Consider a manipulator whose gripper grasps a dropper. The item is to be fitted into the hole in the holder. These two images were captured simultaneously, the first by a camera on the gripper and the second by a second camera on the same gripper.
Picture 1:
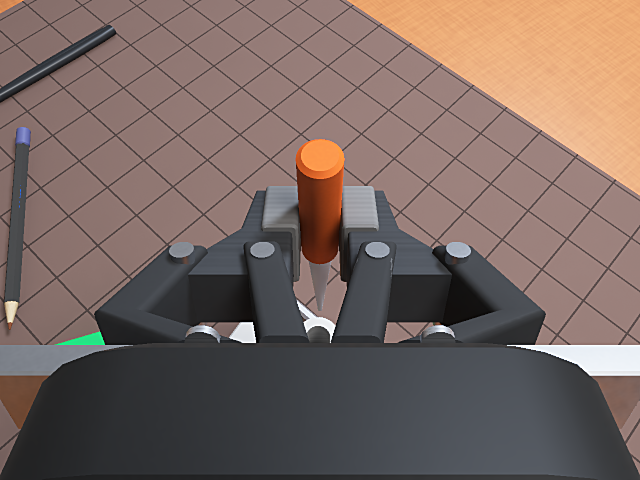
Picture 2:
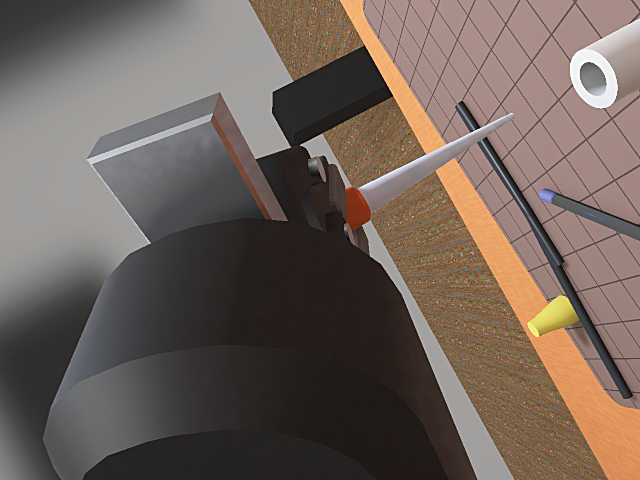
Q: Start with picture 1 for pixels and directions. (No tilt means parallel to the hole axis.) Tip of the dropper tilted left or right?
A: Right
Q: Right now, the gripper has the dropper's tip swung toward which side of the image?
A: Right
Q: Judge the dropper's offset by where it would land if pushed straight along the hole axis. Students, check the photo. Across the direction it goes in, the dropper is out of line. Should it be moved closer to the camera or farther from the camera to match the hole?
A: Closer
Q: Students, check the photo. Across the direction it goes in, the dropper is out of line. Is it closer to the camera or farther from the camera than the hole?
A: Farther
